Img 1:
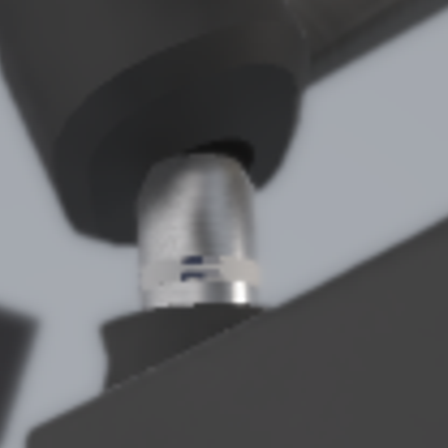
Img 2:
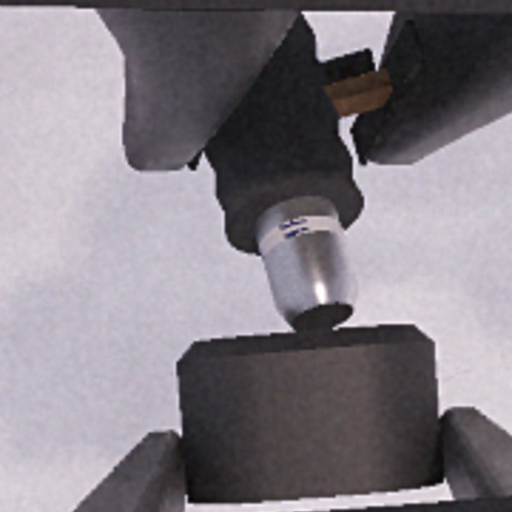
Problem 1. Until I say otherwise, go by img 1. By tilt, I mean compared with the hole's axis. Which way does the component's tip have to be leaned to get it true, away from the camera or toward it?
Away

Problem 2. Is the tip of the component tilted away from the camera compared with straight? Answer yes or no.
no

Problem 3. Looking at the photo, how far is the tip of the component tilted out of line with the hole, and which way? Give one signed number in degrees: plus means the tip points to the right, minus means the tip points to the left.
22.9°

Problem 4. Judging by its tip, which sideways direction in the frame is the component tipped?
Right

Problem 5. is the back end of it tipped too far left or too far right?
left

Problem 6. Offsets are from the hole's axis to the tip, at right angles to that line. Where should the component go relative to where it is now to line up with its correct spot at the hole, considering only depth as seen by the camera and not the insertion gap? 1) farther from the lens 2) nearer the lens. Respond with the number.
1

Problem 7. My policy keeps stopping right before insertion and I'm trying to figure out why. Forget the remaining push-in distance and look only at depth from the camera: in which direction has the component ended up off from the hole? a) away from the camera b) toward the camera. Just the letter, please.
b

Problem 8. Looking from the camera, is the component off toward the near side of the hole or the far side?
Near side
